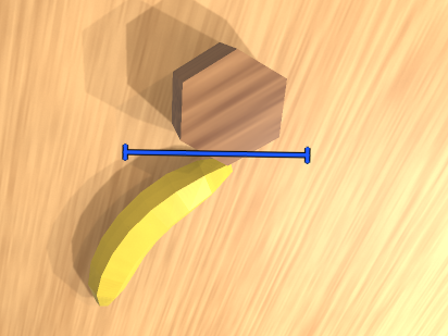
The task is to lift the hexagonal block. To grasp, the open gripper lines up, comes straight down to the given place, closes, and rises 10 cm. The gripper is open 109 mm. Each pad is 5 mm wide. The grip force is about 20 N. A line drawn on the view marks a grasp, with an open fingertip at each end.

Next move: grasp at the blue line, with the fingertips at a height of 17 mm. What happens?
It slips out as the fingers close.
